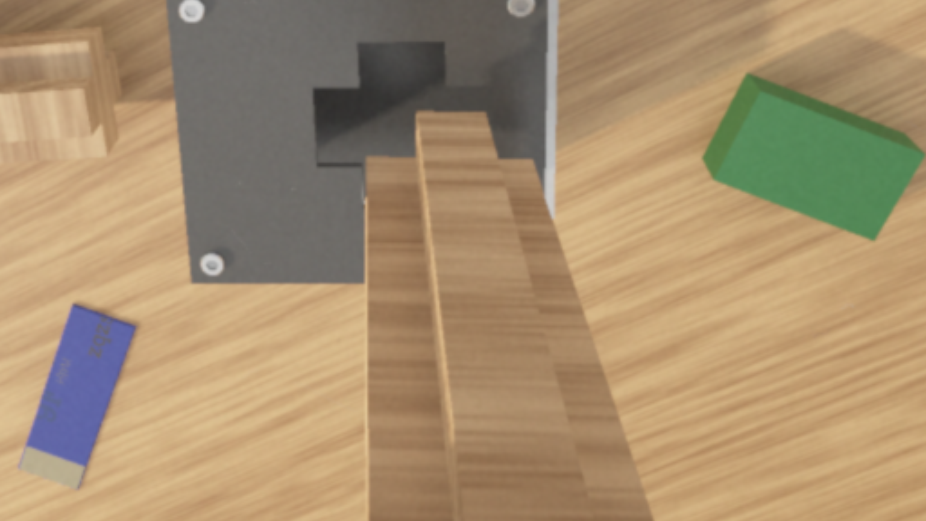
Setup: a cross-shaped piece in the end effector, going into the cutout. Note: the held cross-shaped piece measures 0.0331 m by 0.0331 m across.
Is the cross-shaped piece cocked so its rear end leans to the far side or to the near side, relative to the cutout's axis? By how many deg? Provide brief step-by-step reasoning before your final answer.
If it were straight, the cross-shaped piece would be seen about 24° from end-on
It's seen about 24° from end-on
Its rear end leans 24 - 24 = 0°
So: 0°
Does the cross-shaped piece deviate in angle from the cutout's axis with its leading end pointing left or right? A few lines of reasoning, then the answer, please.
Leading end at (448, 188)
50 mm back along its center line: (468, 315)
If it were straight, that would be at (450, 315)
The difference has a component of 17.0 px right
At about 6.18 px/mm, that's 17.0 / 6.18 = 2.8 mm
Its rear end leans asin(2.8 / 50) = 3° that way, so its leading end points left
So: left
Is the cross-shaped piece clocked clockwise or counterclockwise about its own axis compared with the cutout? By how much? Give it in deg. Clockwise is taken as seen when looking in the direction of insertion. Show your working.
Across its leading end, its midline runs from (365, 187) to (530, 190)
Matched to the cutout, that would run from (366, 191) to (530, 186)
So it's rolled about 3° clockwise
So: clockwise, 3°
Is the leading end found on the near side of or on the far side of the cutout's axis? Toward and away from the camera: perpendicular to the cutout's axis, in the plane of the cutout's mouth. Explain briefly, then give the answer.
Leading end at (448, 188), cutout at (403, 127)
Gap along the axis ≈ 14.3 mm
Pushed straight in, it lands at (447, 161)
Its miss has a component of 32.8 px to the far side
Scale that way ≈ 4.38 px/mm
Offset = 32.8 / 4.38 = 7.5 mm
So: far side
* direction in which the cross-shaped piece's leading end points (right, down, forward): [0.03, -0.32, 0.95]
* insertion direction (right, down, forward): [0.08, -0.32, 0.94]
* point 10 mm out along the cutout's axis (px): (402, 145)
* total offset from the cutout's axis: 12.1 mm
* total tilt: 3°
